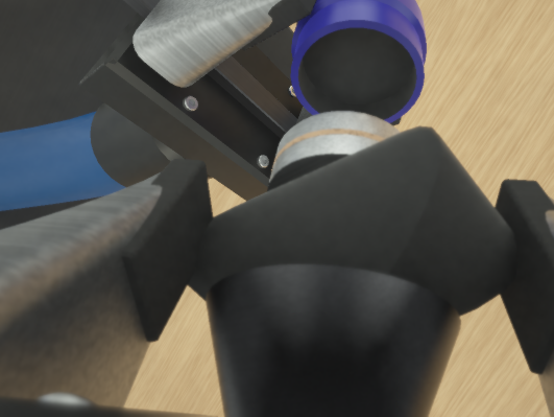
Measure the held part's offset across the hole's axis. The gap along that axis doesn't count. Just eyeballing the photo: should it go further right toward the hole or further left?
It should go further right.
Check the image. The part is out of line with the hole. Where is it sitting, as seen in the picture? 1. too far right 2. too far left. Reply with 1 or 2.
2
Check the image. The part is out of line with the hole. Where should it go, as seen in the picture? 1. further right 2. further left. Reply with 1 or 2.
1
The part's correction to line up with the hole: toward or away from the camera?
Toward
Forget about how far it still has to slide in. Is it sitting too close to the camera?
No
